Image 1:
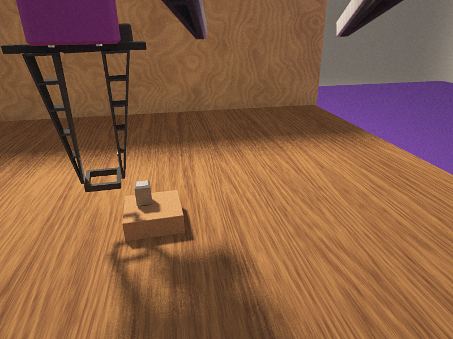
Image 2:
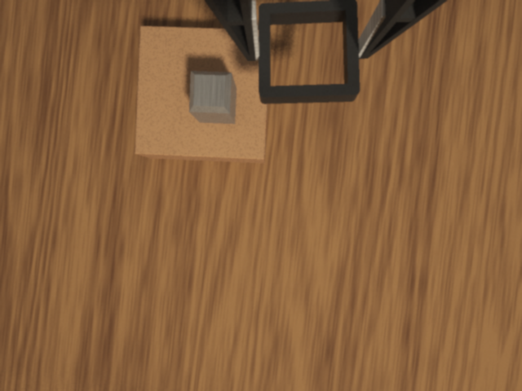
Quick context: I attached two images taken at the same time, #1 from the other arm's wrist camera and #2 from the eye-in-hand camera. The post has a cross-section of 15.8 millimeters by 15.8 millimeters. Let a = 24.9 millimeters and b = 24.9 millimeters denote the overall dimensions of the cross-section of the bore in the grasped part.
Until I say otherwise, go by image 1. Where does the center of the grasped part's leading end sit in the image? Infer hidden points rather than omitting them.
(104, 182)
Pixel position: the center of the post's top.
(142, 183)
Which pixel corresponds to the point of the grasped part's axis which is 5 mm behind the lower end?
(103, 177)
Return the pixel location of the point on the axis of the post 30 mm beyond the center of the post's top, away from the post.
(138, 156)
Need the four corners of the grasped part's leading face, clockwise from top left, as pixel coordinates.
(87, 175), (121, 172), (121, 188), (85, 192)
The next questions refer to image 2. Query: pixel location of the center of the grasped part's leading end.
(306, 57)
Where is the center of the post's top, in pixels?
(209, 90)
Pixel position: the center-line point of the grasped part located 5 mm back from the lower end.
(307, 50)
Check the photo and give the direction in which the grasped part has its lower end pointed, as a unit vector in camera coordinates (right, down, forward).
[0.06, 0.09, 0.99]
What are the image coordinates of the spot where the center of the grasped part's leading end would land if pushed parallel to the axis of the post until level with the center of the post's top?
(303, 69)
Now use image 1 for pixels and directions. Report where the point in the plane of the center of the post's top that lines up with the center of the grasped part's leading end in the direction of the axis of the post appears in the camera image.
(105, 191)
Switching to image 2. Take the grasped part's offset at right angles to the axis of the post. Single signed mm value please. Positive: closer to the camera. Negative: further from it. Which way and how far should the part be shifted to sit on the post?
3.3
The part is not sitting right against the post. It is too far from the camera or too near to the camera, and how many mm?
Too far from the camera, by 3.3 mm.
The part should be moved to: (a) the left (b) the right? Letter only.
a
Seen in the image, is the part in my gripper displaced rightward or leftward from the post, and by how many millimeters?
Rightward, 36.4 mm
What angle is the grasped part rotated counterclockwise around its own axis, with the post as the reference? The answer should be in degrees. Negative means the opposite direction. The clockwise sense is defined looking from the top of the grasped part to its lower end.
3
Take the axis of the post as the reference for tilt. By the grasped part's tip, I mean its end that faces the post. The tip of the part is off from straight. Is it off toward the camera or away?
toward
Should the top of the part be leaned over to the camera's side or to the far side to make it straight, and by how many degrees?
To the camera's side, 6 degrees.
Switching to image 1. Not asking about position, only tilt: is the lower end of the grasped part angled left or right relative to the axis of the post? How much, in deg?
2° left
